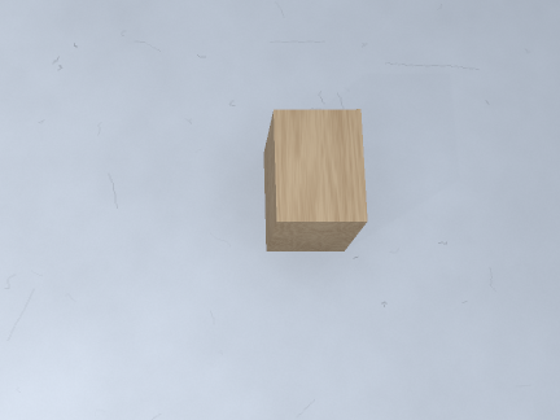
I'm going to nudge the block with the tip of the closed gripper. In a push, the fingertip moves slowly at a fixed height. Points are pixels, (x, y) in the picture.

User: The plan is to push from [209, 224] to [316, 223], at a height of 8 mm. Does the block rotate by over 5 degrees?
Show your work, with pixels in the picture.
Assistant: In the picture, it goes mostly right.
The center of mass is at [311, 184]. Projected to the push's height, it's at [305, 197].
The push's line passes below the center of mass.
Pushing right, below the center of mass, turns it counterclockwise.
Answer: Yes.
